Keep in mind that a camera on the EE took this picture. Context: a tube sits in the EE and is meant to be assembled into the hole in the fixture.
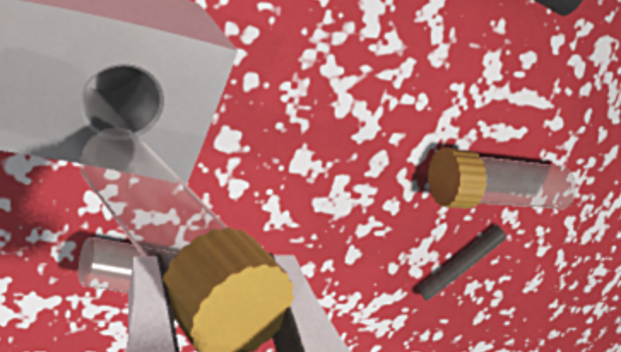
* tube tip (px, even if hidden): (110,157)
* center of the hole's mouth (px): (122,103)
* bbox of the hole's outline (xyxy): [83, 67, 160, 137]
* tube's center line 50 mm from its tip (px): (206,268)
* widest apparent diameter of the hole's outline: 78 px
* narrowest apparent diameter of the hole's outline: 69 px
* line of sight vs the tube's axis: 34 deg
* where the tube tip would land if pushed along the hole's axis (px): (108,148)
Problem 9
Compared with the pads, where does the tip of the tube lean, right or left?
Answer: left
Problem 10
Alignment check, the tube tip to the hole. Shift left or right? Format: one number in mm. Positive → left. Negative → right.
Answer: -6.4
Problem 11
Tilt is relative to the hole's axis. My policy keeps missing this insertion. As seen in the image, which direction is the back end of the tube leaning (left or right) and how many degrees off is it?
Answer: Right, 15 degrees
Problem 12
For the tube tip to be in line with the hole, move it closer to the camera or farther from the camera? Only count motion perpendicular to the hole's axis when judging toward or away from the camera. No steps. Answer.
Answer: closer
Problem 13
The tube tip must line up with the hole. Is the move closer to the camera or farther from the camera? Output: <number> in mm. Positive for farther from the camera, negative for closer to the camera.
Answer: -11.4
